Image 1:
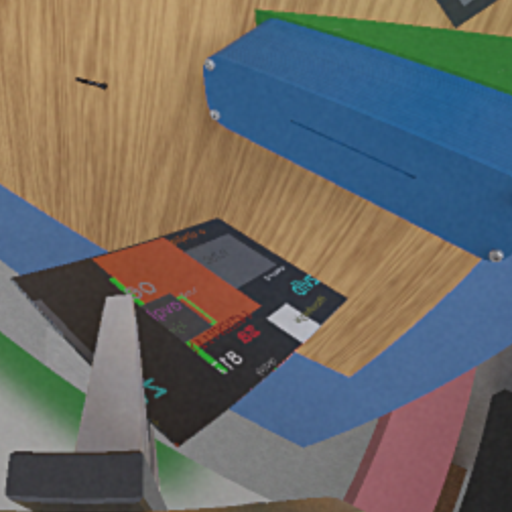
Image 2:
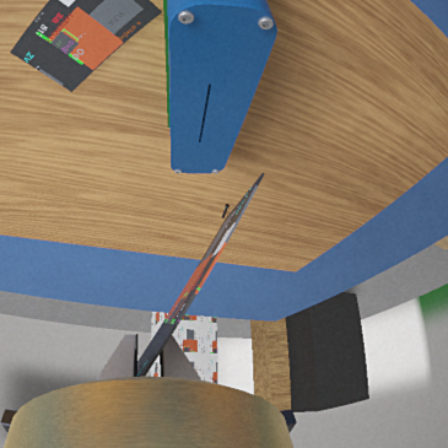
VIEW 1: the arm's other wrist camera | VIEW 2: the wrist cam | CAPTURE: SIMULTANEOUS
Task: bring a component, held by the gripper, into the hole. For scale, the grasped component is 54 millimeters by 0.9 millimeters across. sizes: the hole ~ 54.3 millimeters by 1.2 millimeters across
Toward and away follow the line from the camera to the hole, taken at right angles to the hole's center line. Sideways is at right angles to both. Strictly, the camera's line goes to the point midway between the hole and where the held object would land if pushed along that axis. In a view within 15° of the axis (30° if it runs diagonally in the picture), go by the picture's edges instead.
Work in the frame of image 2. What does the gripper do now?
Tilt the component's tail end 29 degrees to the right and 14 degrees further from the camera, pivoting on its tip. Turn it 4 degrees anticlockwise, as seen from its tail end. Shift the component 14.9 mm to the left. Then guide it straight in.
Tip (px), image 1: (279, 257)
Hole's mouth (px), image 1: (350, 147)
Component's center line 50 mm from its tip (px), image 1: (190, 307)
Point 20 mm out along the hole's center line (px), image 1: (319, 180)
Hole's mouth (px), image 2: (204, 117)
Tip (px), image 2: (242, 199)
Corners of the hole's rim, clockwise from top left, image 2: (208, 85), (211, 85), (200, 141), (198, 141)
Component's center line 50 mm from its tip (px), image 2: (185, 296)
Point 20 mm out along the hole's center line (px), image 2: (206, 152)
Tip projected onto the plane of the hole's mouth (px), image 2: (234, 115)
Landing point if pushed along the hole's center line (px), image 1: (353, 181)
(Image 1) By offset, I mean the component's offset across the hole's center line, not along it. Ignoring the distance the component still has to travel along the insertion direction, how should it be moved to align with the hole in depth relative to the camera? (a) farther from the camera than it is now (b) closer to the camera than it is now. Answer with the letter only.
b
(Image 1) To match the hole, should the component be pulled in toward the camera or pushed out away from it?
Pulled in
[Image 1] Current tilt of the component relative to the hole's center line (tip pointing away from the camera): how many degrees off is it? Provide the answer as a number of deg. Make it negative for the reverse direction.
31
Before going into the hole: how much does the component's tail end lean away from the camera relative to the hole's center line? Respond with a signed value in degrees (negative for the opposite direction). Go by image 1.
-31
